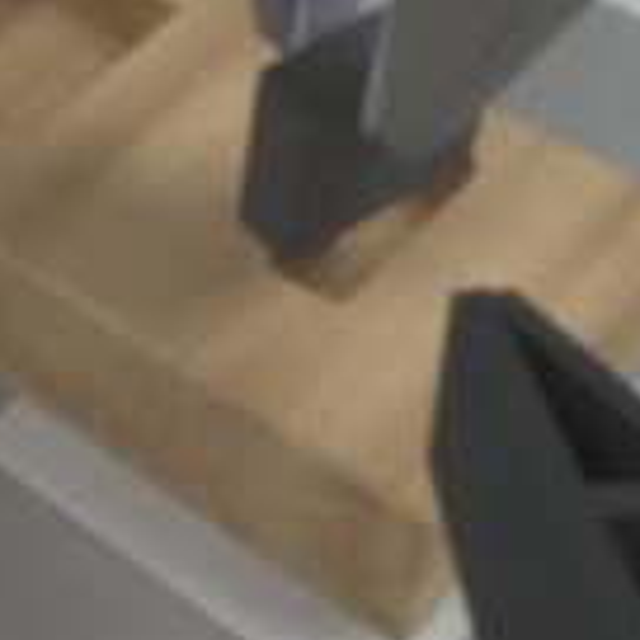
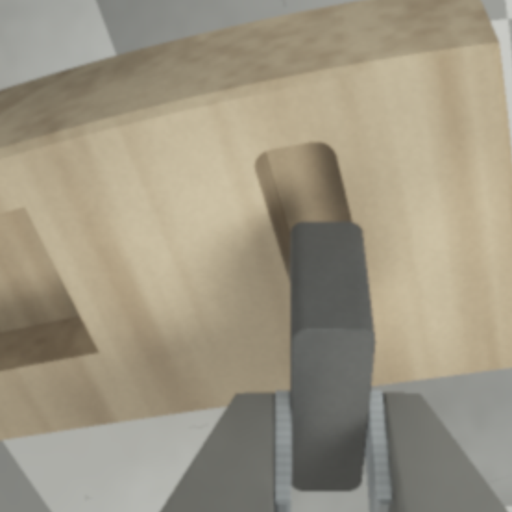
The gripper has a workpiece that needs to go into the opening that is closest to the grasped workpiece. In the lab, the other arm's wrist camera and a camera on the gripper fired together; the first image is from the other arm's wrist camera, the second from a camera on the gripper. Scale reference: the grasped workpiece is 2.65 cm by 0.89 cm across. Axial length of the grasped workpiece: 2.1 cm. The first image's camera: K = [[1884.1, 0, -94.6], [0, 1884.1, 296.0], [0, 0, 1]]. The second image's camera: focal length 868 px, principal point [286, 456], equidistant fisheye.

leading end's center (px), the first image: [354, 186]
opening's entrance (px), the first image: [374, 211]
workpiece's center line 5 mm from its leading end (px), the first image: [361, 153]
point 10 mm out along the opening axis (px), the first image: [385, 146]
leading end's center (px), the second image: [324, 305]
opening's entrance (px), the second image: [315, 235]
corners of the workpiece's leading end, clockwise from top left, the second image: [290, 220], [363, 221], [352, 379], [289, 378]
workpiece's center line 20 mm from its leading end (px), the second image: [329, 416]
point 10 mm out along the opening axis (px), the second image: [314, 281]
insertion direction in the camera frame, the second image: [0.04, -0.76, 0.65]
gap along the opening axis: 8.4 mm
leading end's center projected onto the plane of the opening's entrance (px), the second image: [324, 266]
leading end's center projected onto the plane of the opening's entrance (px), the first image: [346, 240]
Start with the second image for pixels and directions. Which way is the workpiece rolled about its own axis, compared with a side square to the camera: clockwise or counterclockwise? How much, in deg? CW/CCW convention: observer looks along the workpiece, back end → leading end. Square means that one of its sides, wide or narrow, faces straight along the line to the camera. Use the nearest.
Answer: clockwise, 3.9°
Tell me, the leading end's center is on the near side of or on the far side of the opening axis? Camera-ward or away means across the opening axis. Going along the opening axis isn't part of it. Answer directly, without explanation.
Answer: far side
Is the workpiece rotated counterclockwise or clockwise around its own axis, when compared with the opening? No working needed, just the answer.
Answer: clockwise
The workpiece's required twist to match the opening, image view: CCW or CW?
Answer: CCW
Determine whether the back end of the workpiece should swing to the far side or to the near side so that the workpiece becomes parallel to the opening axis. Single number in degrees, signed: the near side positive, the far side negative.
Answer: -0.8
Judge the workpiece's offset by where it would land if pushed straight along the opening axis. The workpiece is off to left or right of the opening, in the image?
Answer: Right
